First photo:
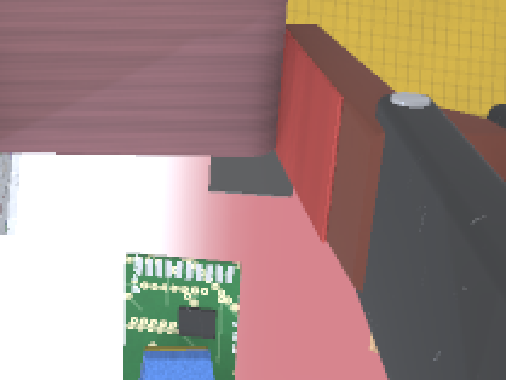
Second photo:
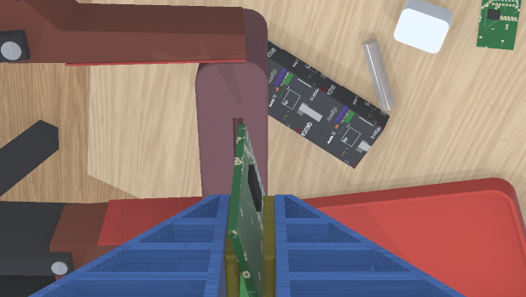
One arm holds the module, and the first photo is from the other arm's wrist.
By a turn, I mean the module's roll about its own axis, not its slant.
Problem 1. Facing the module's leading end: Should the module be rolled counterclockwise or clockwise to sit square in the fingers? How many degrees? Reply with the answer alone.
Counterclockwise, 13 deg
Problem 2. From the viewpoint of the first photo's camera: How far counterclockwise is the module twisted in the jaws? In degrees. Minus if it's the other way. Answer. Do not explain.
-13
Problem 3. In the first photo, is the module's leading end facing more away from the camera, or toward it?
Toward
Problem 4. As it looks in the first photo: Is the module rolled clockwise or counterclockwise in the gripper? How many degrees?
Clockwise, 13 deg
